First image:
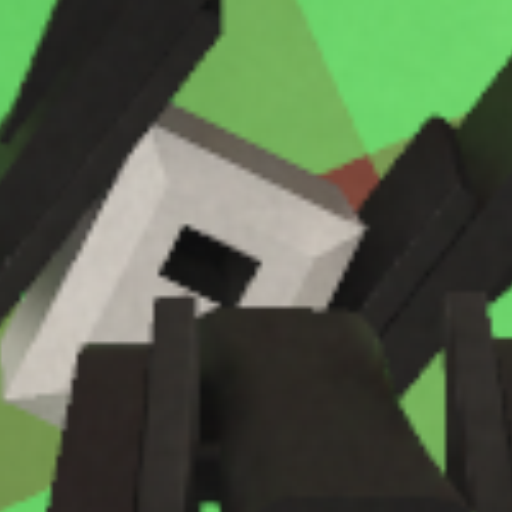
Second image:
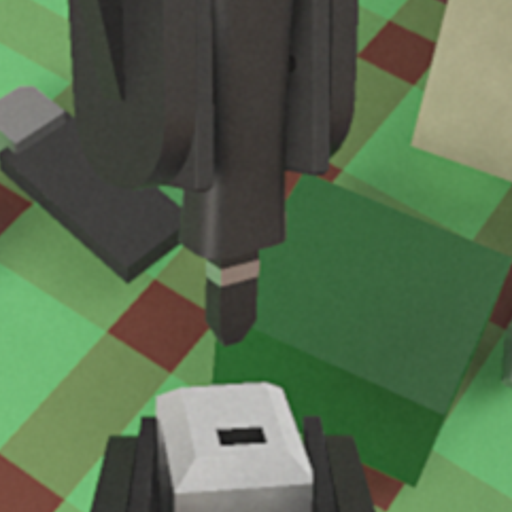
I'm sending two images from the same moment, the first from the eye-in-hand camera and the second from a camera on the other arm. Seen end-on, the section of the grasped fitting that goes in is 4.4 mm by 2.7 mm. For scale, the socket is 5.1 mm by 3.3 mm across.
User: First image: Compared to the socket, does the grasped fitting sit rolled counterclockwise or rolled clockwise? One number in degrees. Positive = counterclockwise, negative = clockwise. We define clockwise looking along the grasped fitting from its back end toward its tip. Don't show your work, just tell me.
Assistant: +25
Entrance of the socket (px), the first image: (209, 268)
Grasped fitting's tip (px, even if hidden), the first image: (256, 321)
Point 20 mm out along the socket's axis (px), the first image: (241, 354)
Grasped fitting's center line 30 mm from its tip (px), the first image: (323, 483)
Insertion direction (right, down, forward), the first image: [-0.12, -0.04, 0.99]
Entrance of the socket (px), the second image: (241, 436)
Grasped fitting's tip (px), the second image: (230, 342)
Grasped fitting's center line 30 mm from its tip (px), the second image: (238, 57)
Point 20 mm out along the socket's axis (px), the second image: (247, 265)
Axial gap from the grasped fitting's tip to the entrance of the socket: 11.6 mm
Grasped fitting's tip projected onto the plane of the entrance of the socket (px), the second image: (227, 439)
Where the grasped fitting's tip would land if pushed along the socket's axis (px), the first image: (237, 272)
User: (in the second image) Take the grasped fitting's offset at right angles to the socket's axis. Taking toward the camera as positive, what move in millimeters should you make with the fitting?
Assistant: -0.7 mm
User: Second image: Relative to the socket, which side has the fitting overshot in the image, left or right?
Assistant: Left
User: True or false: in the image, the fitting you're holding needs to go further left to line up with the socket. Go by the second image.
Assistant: False
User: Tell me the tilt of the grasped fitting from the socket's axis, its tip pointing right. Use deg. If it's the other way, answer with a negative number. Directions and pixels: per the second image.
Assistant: 0
